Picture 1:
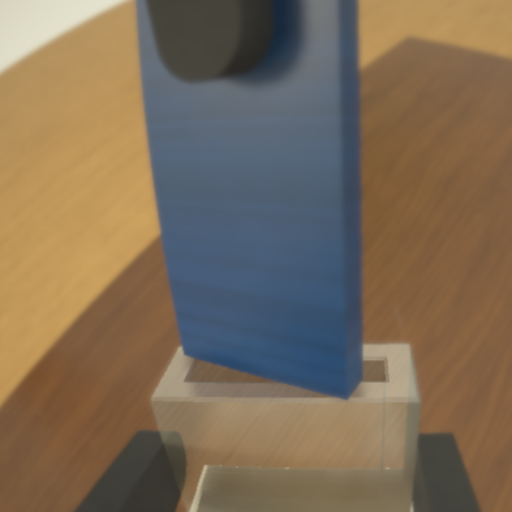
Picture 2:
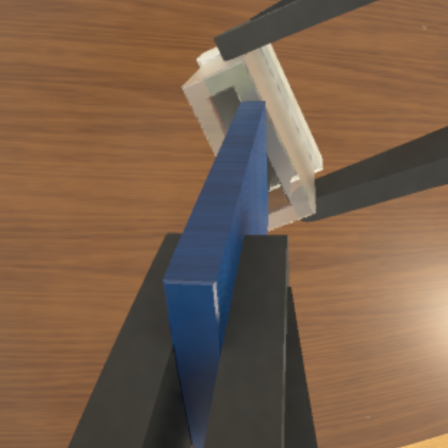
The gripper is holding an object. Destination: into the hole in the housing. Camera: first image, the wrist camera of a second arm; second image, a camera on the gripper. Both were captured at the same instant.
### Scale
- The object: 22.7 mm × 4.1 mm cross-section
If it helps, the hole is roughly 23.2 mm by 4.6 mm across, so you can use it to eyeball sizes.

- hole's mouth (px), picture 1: (285, 369)
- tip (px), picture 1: (267, 368)
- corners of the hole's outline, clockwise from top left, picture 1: (197, 358), (384, 357), (386, 380), (186, 380)
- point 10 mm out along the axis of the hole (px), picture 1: (278, 291)
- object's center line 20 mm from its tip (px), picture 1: (248, 200)
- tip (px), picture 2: (255, 164)
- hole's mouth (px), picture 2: (249, 153)
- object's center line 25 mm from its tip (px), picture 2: (239, 231)
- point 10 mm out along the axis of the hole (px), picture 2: (243, 174)
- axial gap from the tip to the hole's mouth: 0.2 mm
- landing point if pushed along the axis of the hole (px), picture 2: (255, 164)
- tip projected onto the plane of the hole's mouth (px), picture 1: (267, 369)
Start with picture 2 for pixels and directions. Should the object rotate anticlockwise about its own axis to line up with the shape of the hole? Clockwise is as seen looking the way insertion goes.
yes
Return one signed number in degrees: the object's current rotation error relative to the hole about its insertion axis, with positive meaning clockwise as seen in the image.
24
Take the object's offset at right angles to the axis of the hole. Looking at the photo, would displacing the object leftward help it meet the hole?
Yes
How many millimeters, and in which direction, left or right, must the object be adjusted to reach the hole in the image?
1.4 mm, left
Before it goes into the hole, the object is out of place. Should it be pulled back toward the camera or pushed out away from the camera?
Pulled back
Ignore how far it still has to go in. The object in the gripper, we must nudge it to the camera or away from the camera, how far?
To the camera, 1.7 mm.
